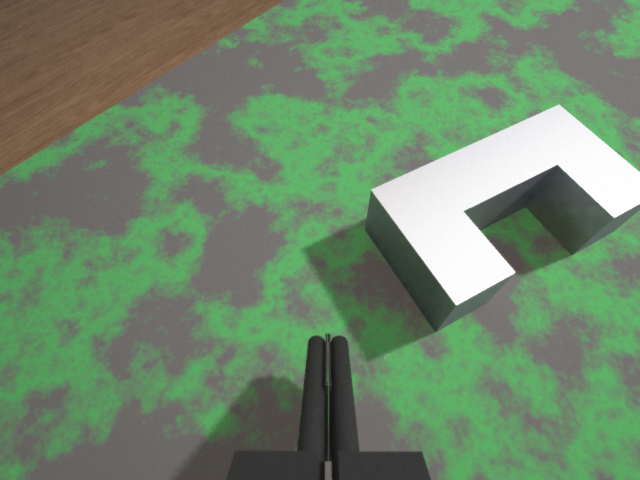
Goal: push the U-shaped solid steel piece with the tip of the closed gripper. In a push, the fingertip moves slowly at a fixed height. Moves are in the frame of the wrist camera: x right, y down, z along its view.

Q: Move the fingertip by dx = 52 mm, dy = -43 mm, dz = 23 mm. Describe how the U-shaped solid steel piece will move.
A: It slides along with almost no turn.

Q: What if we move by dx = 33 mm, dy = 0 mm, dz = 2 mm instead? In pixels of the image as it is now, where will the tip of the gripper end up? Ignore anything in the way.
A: (427, 363)

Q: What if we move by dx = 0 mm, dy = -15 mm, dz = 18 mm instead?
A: (327, 310)

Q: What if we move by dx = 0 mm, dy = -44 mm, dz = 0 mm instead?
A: (328, 231)

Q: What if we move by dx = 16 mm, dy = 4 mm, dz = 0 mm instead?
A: (376, 377)

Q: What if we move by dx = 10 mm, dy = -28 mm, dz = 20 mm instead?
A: (352, 275)
